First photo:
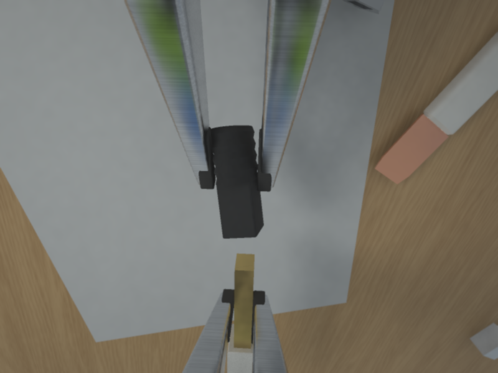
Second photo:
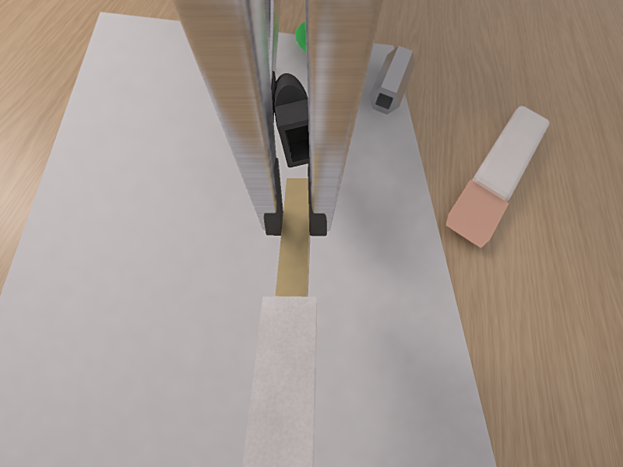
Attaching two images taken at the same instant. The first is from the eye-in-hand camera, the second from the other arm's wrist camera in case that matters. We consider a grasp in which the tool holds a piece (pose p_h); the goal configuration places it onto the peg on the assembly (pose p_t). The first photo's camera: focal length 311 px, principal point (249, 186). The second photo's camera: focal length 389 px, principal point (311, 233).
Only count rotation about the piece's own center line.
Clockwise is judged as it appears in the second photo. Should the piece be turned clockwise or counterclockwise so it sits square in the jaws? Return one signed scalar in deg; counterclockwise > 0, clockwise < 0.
-11
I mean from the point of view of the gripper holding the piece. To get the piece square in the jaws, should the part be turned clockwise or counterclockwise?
Counterclockwise
